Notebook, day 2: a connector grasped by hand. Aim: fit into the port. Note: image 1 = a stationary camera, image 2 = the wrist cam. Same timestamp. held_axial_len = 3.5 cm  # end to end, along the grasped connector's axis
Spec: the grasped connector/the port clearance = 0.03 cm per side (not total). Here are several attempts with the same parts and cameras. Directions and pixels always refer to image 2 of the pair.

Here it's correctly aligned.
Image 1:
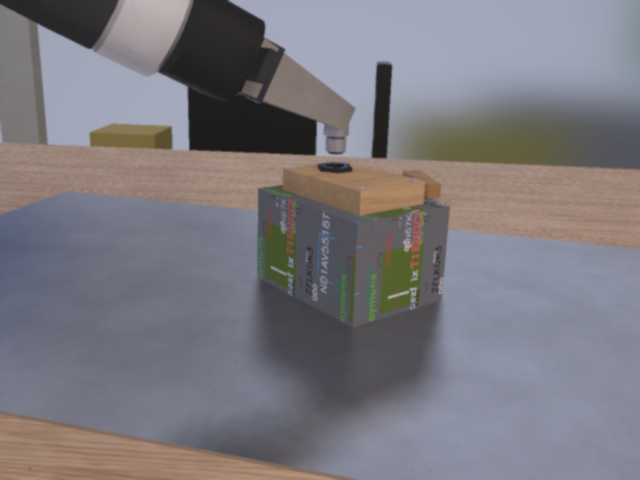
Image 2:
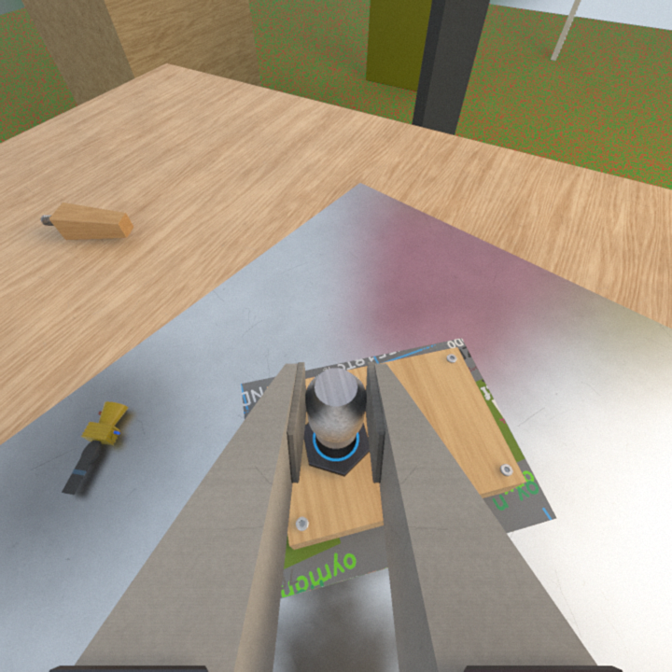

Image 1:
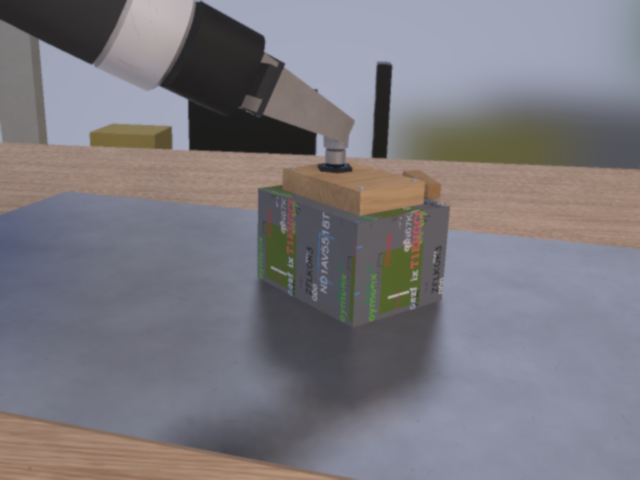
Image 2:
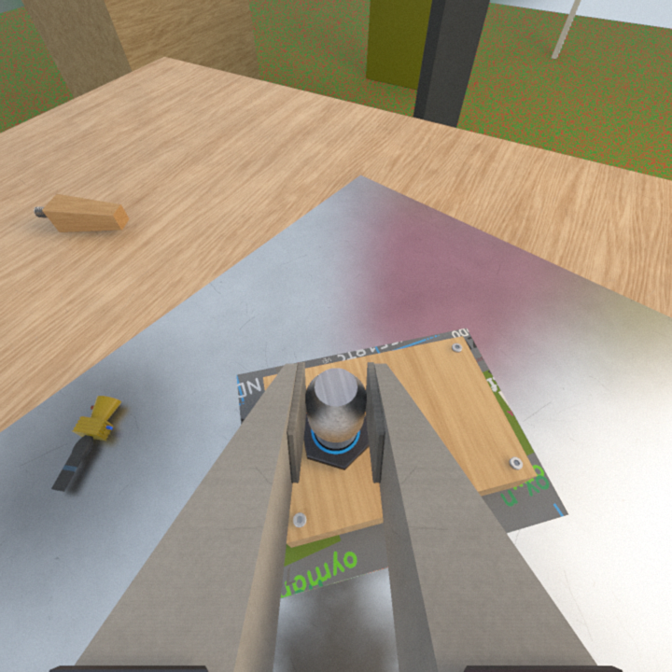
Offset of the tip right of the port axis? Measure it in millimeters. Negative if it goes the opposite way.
0.1
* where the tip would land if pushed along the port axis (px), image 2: [336, 429]

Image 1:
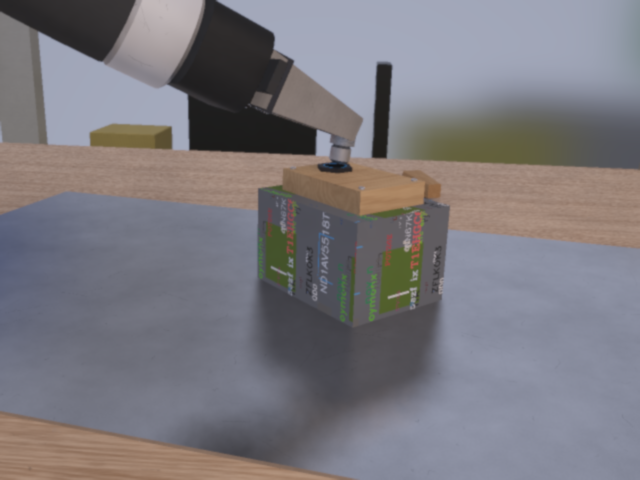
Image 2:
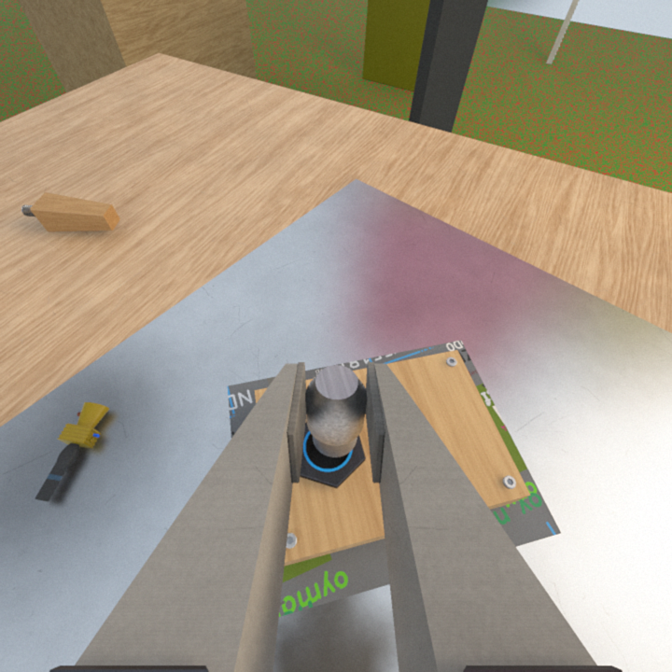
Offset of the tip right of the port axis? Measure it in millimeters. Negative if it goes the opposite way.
2.4
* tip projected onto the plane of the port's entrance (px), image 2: [334, 441]

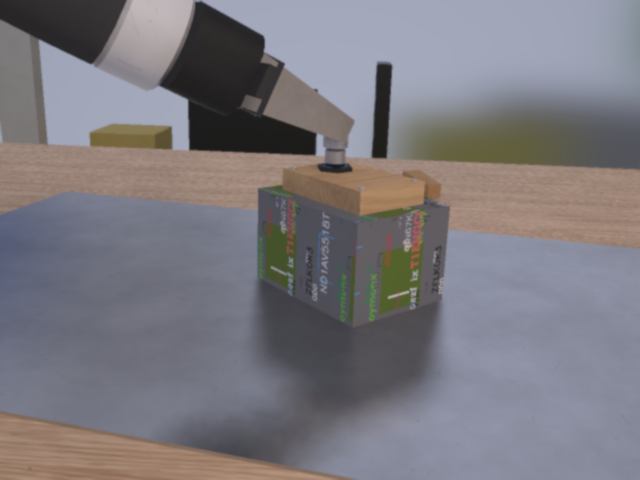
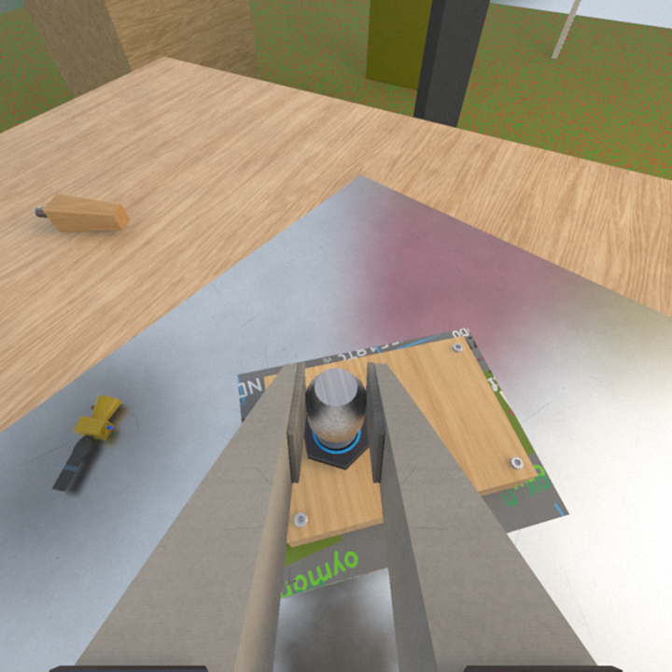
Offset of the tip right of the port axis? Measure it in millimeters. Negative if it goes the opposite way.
-0.2
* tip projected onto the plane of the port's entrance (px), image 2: [336, 429]

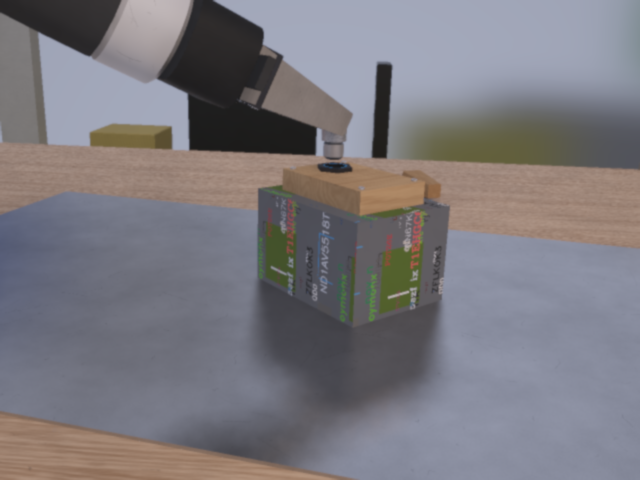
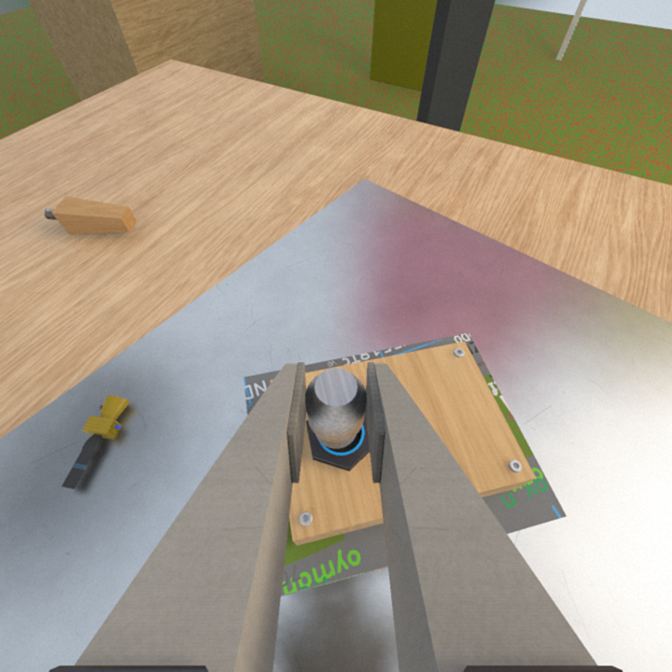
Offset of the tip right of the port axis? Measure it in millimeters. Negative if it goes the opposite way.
-1.8
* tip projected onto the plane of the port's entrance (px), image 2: [336, 433]
